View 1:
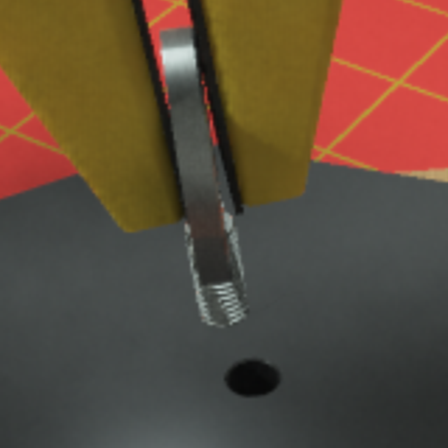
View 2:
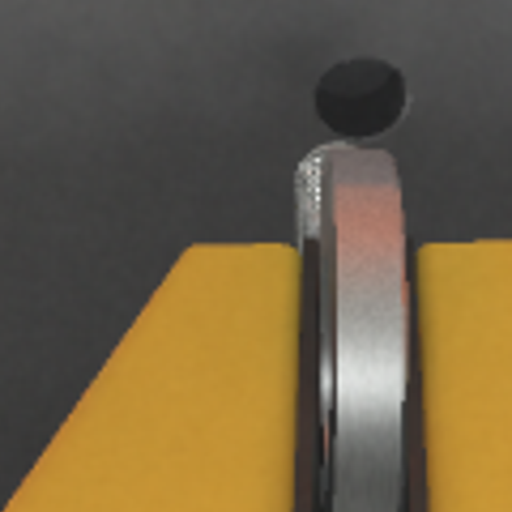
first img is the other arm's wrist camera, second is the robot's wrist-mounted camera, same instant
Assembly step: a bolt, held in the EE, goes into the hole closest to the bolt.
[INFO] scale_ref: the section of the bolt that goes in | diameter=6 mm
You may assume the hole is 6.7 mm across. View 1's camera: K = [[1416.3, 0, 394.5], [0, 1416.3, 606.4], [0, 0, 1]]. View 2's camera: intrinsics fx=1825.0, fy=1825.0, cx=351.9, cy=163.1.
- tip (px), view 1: [224, 311]
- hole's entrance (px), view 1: [253, 377]
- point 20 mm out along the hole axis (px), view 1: [243, 252]
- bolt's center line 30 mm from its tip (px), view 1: [186, 94]
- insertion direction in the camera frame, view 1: [-0.02, 0.60, 0.80]
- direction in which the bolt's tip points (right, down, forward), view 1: [0.03, 0.59, 0.80]
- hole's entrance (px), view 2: [361, 101]
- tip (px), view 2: [338, 177]
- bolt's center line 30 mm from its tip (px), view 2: [360, 472]
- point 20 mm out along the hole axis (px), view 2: [395, 255]
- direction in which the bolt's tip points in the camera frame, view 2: [-0.05, -0.53, 0.85]
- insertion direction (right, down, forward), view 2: [-0.11, -0.52, 0.85]
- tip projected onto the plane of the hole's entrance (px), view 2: [323, 97]
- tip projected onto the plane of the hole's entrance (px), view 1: [230, 377]
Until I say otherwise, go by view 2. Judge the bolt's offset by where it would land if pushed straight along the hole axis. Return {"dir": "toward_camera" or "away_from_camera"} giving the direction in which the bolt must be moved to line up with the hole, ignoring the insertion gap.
{"dir": "away_from_camera"}
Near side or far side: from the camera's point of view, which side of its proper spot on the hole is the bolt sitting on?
Near side
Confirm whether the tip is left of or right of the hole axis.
left
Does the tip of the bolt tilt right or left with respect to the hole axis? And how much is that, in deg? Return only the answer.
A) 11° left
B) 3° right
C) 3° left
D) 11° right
B
